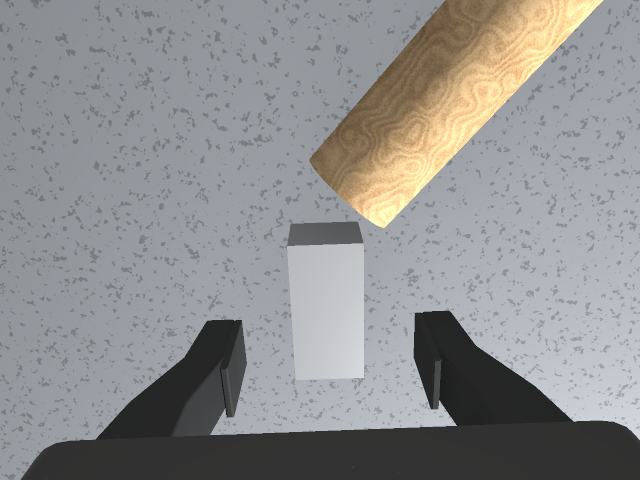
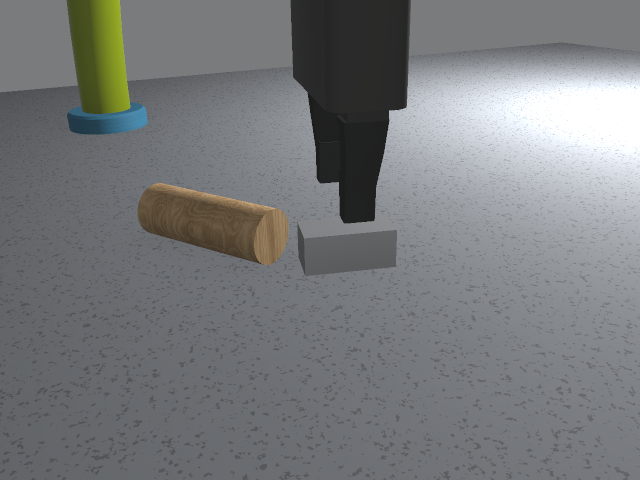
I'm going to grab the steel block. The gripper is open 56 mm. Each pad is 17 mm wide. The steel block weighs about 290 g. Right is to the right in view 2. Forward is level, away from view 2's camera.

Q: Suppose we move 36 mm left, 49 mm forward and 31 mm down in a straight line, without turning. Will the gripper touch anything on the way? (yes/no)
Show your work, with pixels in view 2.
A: Path of the gripper's tip: [343, 197] to [288, 215]
Height above the table: 43 mm to 12 mm
After 41 mm, a finger hits the steel block at [329, 224].
Answer: yes
